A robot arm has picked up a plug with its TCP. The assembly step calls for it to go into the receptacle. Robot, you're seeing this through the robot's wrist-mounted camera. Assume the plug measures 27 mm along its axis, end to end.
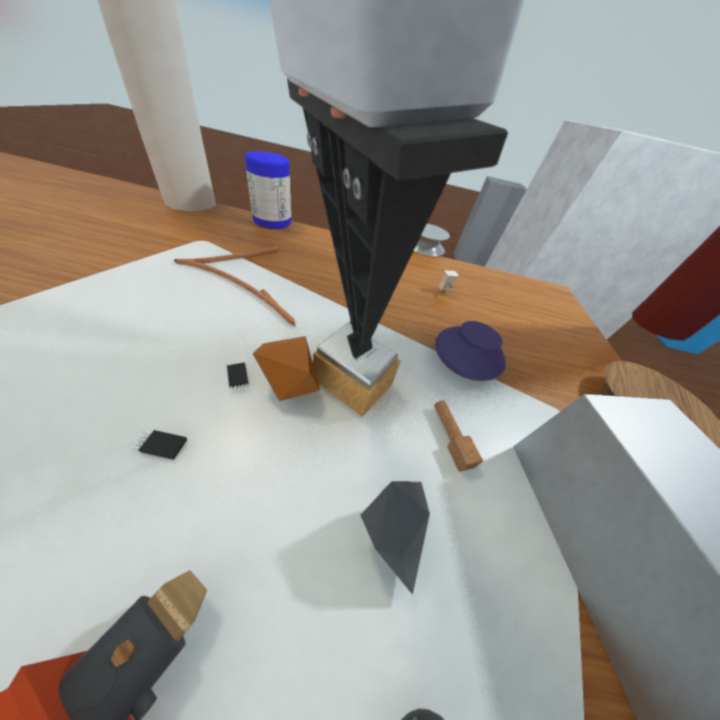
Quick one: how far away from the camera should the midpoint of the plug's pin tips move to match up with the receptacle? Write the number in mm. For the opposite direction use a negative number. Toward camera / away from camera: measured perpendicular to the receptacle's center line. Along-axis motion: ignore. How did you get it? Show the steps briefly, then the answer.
Tip at [363, 357], receptacle at [371, 352]
Gap along the axis ≈ 9.9 mm
Pushed straight in, it lands at [362, 366]
Its miss has a component of 14.9 px nearer to the camera
Scale that way ≈ 1.11 px/mm
Offset = 14.9 / 1.11 = 13.4 mm
=> 13.4
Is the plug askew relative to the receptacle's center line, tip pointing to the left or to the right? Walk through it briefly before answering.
Tip at [363, 357]
10 mm back along its center line: [361, 348]
If it were straight, that would be at [365, 347]
The difference has a component of 3.3 px to the left
At about 1.59 px/mm, that's 3.3 / 1.59 = 2.1 mm
Its rear end leans asin(2.1 / 10) = 12° that way, so its tip points to the right
=> right
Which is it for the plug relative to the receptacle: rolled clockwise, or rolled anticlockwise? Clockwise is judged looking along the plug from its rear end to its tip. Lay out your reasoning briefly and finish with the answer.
Across its tip, its midline runs from [356, 361] to [370, 353]
Matched to the receptacle, that would run from [358, 363] to [368, 351]
So it's rolled about 19° clockwise
=> clockwise
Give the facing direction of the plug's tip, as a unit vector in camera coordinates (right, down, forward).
[0.14, 0.54, 0.83]
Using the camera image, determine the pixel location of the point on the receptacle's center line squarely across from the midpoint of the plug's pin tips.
[373, 343]
